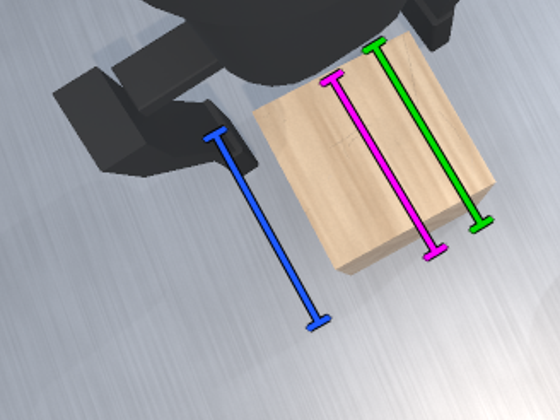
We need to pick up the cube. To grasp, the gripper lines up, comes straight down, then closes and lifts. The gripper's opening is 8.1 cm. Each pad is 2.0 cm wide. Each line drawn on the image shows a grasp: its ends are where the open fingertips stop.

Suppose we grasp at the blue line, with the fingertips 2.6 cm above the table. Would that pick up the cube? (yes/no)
no
